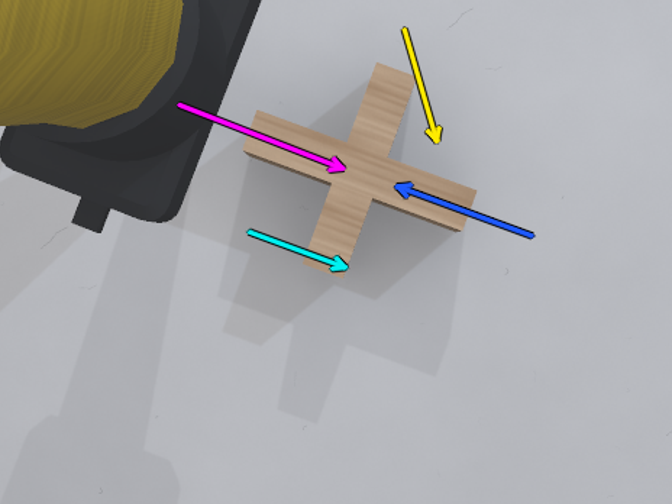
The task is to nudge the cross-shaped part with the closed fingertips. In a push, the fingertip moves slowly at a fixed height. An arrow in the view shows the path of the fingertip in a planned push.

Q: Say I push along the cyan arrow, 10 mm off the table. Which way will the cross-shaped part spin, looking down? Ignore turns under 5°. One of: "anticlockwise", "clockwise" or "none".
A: anticlockwise
